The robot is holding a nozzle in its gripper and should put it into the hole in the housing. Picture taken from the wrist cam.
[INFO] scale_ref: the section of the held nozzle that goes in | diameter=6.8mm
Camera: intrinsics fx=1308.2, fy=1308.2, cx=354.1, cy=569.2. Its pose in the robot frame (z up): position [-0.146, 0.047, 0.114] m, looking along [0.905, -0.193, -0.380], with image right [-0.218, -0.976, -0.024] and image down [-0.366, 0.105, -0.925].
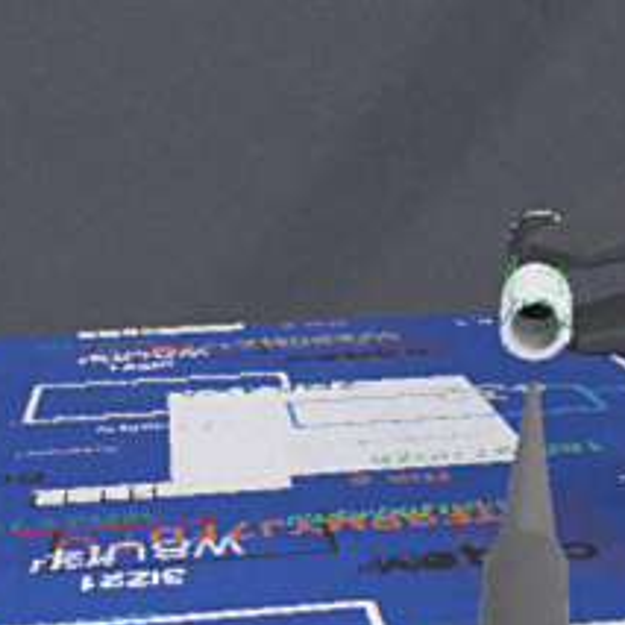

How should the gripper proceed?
It's lined up and straight, so slide it straight in.
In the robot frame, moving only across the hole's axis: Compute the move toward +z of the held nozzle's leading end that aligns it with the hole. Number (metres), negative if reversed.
0.000
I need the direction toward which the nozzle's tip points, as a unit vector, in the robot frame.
[0.93, -0.35, 0.10]
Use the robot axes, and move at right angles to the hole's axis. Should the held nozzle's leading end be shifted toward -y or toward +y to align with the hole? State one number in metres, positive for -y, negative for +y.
0.000
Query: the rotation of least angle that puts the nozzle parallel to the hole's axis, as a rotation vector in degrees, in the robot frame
[0, 0, 0]
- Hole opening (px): (535, 327)
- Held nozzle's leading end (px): (532, 386)
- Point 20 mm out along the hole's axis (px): (533, 368)
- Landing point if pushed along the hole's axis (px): (535, 327)
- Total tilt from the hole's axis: 0°
